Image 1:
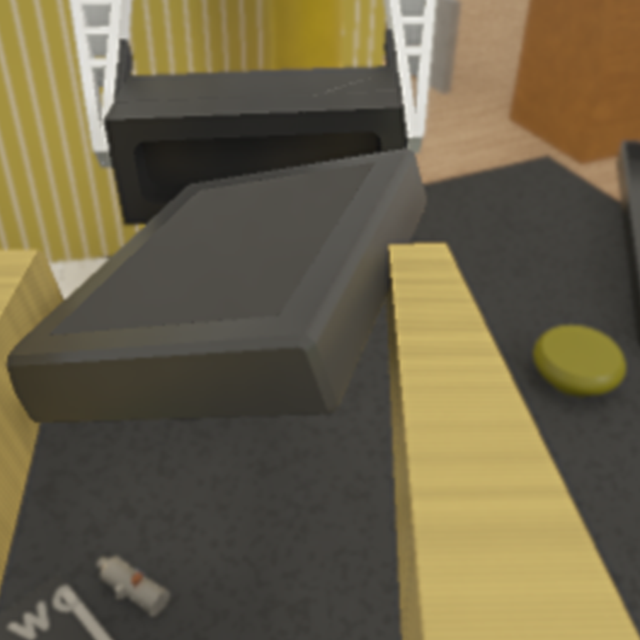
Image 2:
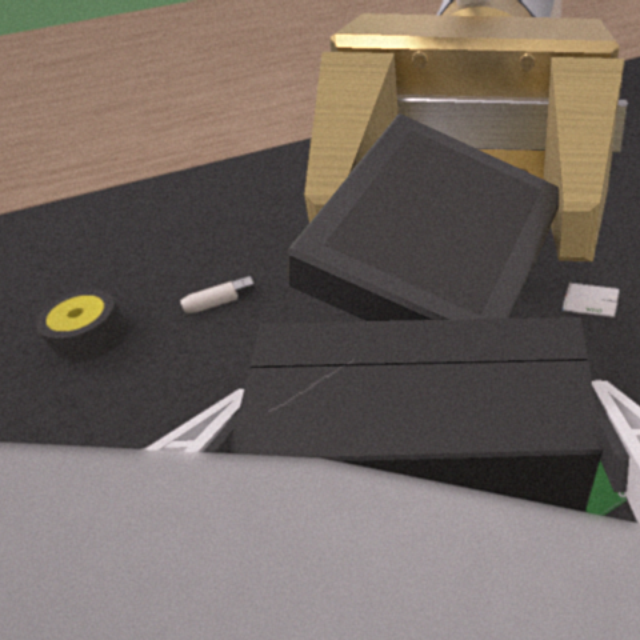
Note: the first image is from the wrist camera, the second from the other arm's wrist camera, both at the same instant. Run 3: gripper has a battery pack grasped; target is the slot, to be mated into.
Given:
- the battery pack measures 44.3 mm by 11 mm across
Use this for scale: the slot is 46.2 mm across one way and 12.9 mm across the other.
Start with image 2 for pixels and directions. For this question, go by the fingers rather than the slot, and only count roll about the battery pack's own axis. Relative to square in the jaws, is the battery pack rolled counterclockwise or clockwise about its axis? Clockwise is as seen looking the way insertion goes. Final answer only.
counterclockwise
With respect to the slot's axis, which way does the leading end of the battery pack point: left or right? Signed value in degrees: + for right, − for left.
-20.4
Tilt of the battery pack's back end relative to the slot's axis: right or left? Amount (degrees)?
20.4° right
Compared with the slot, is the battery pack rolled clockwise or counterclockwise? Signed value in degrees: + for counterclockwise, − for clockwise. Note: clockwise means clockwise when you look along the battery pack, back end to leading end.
15.3
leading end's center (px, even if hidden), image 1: (302, 193)
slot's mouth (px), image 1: (260, 168)
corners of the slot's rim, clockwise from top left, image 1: (131, 141), (381, 130), (381, 192), (142, 204)
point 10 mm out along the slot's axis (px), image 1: (259, 190)
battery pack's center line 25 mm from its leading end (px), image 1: (248, 265)
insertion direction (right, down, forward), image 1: [-0.09, -0.51, 0.86]
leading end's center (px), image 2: (388, 315)
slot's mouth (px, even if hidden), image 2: (426, 361)
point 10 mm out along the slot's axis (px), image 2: (427, 322)
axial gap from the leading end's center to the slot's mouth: 12.1 mm
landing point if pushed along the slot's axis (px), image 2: (384, 362)
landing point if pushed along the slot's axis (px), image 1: (301, 166)
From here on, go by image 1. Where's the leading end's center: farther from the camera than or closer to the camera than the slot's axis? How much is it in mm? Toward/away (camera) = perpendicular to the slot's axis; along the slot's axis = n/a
0.4 mm closer
